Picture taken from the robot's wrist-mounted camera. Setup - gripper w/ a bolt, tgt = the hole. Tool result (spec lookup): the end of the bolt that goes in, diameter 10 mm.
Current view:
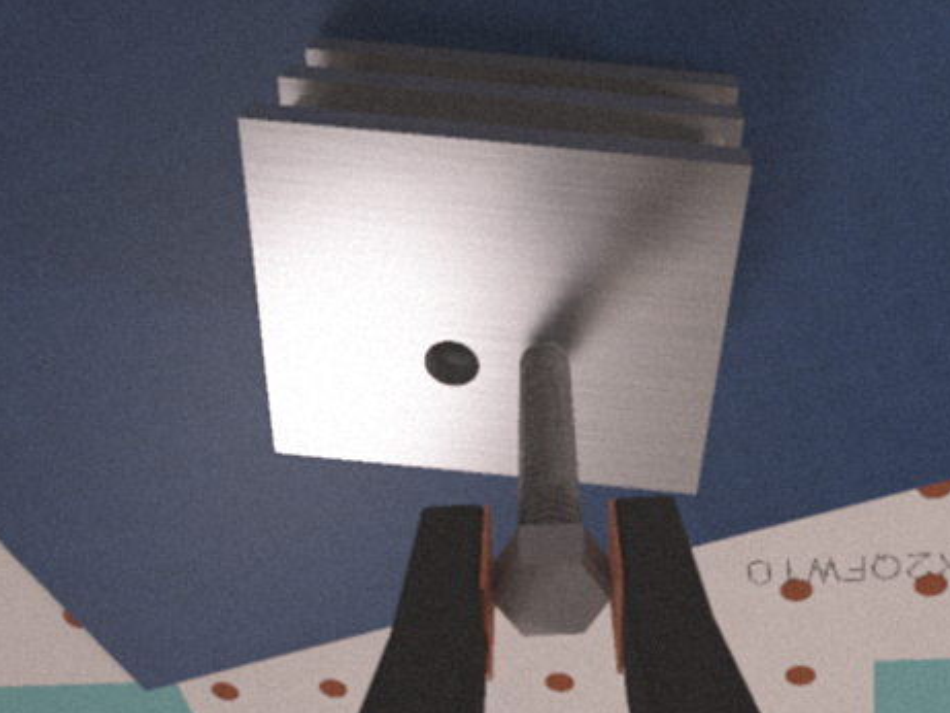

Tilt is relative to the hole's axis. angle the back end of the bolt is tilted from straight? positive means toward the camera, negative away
+5°

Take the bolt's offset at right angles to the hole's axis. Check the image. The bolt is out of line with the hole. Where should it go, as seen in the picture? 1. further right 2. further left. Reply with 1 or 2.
2

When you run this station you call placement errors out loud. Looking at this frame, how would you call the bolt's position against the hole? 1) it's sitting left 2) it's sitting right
2

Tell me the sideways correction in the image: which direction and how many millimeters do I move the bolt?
Left, 18 mm

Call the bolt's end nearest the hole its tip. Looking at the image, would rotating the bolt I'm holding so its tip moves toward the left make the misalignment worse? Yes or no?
Yes

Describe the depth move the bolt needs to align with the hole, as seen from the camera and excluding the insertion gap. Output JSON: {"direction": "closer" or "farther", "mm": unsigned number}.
{"direction": "farther", "mm": 7}

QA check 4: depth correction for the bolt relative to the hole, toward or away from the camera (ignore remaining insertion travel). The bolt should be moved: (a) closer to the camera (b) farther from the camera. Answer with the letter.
b
